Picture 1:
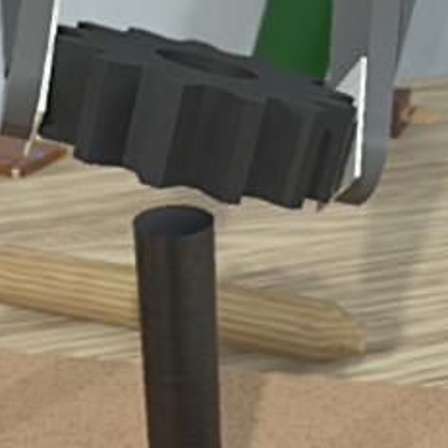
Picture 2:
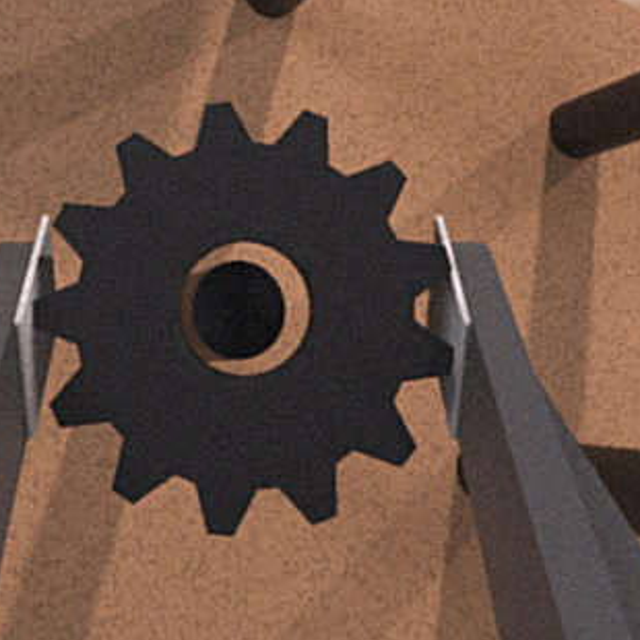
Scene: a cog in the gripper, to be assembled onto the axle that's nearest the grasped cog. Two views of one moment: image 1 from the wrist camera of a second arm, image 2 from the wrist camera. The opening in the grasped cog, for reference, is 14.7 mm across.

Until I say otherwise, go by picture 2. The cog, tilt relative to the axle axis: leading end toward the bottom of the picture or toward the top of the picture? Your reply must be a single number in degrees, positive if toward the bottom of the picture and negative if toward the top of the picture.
-2

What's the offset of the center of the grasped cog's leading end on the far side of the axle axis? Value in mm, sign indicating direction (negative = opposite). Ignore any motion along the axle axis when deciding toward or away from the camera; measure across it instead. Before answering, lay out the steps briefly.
Picture 2: leading end at (244, 308), axle at (239, 309)
Picture 1: leading end at (184, 156), axle at (173, 220)
Let g be the gap along the axis, d the offset away from picture 2's camera, and s the offset downward in picture 2
s ≈ -0.1 mm
In picture 2 it looks 0.6 mm out along the axis: 0.28 g + 0.96 d = 0.6
In picture 1 it looks 9.0 mm out along the axis: 0.92 g - 0.11 d + 0.37 s = 9.0
Solving: g = 9.6 mm, d = -2.2 mm
So: -2.2

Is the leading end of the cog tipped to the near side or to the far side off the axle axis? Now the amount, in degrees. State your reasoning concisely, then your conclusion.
Leading end at (244, 308)
10 mm back along its center line: (244, 310)
If it were straight, that would be at (271, 302)
The difference has a component of 26.4 px to the near side
At about 9.05 px/mm, that's 26.4 / 9.05 = 2.9 mm
Its rear end leans asin(2.9 / 10) = 17° that way, so its leading end points to the far side
So: far side, 17°
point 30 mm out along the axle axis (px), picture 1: (163, 12)
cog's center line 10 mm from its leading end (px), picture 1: (201, 87)
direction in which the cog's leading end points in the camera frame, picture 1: [-0.24, 0.90, 0.36]
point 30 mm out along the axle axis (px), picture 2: (324, 292)
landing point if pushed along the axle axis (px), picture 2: (222, 312)
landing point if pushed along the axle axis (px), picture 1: (187, 217)
